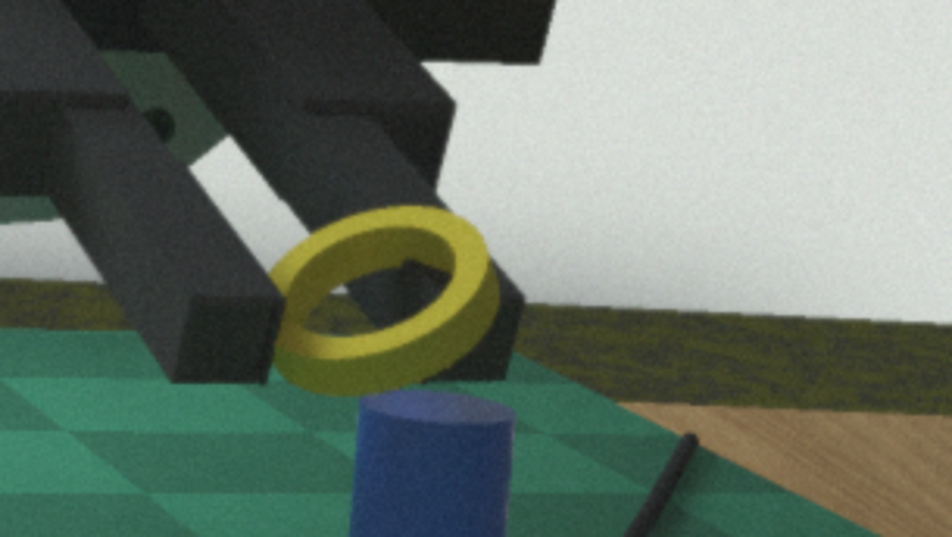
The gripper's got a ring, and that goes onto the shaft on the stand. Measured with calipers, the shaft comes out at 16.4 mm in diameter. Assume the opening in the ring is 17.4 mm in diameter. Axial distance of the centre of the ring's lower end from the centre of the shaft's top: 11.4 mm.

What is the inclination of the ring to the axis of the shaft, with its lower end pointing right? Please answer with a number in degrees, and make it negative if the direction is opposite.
19
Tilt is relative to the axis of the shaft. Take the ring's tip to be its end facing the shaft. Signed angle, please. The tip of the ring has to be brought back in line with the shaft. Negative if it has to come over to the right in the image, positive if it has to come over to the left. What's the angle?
19°
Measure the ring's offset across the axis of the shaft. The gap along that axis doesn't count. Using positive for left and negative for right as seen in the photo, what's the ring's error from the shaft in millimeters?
+6 mm
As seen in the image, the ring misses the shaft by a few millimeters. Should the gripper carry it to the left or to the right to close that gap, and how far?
To the right, 6 mm
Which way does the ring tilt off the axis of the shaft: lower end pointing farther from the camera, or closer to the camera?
farther
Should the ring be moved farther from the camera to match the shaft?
Yes
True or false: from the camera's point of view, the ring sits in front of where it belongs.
True
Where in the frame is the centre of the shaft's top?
(437, 406)
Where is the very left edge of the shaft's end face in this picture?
(359, 399)
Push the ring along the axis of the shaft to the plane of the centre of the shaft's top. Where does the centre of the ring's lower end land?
(375, 435)
